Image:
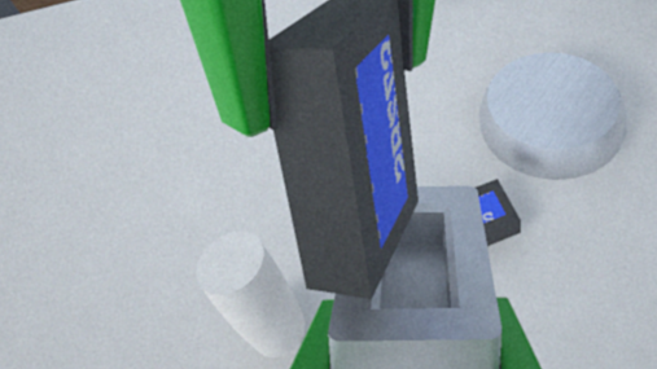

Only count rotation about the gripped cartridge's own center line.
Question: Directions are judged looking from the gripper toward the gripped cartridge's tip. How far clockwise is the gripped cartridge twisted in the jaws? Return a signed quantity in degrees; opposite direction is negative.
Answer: -24

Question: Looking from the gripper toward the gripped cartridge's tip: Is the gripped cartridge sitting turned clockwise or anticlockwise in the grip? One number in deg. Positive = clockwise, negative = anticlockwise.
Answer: -24

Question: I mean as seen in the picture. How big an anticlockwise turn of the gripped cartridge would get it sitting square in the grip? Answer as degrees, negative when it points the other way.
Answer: -24
